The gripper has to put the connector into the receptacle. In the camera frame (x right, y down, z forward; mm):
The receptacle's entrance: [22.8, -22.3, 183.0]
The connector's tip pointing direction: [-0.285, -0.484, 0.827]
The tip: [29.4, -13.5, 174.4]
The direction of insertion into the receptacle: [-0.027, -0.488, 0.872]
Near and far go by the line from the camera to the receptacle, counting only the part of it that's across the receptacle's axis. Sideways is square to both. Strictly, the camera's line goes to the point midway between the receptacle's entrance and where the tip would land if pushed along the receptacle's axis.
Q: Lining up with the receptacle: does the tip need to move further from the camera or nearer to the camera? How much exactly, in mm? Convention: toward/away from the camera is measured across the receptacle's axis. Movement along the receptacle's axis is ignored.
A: nearer, 6 mm
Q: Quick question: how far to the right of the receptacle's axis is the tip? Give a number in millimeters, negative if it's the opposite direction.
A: +4
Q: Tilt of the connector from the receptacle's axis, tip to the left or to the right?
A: left
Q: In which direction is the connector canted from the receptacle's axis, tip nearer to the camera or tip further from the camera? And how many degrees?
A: nearer, 7°
